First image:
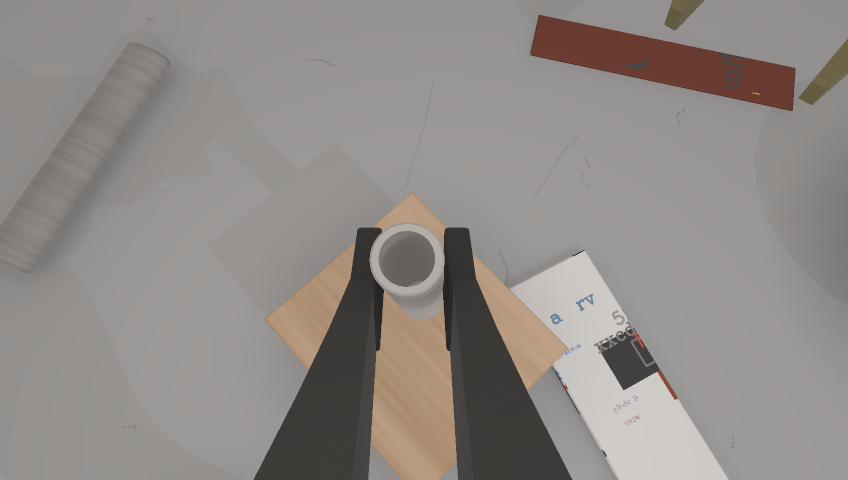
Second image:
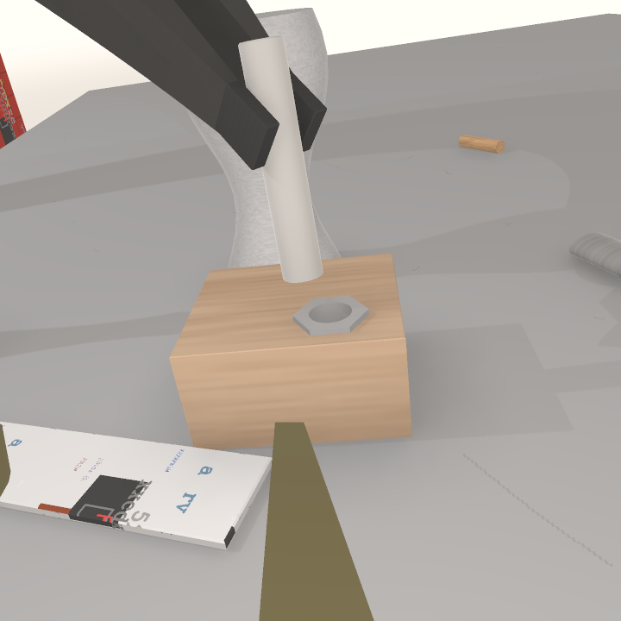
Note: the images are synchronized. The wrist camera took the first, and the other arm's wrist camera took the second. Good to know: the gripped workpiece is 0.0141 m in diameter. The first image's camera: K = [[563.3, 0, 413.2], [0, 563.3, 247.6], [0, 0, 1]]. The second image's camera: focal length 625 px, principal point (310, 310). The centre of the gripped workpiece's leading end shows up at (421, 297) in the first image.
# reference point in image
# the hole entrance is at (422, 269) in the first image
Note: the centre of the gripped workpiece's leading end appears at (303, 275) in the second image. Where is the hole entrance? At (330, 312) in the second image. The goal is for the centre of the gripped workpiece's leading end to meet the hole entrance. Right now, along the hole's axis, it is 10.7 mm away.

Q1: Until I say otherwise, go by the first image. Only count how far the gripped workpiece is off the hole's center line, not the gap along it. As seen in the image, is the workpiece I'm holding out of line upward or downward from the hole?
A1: downward
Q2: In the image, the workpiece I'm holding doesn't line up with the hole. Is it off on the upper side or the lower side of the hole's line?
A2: lower
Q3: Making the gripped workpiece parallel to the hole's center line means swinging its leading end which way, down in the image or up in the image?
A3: Down
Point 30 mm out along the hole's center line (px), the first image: (423, 243)
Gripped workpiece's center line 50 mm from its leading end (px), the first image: (413, 276)
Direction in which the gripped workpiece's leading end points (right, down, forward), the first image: [0.05, 0.18, 0.98]
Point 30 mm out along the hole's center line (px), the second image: (319, 229)
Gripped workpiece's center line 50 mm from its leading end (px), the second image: (276, 127)
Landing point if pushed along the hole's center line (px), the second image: (307, 302)
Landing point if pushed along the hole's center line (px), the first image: (420, 303)
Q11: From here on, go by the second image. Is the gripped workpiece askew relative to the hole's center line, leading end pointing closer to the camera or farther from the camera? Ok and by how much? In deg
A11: Closer, 6.4 degrees
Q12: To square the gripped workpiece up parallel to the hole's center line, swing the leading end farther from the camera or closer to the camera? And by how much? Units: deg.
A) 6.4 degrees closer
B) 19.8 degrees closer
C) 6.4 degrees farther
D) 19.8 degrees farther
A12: C
